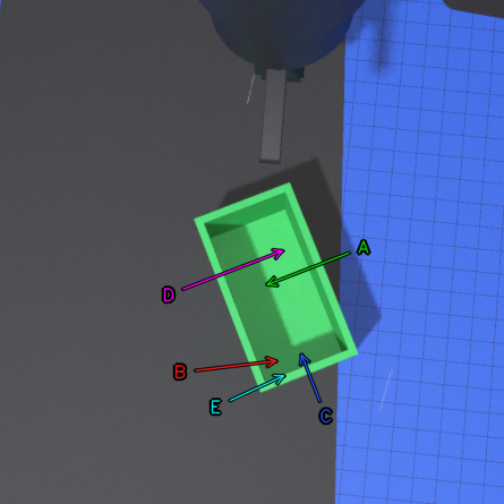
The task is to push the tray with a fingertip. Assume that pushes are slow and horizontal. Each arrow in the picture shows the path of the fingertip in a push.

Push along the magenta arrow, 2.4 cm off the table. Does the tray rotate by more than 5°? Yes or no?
Yes
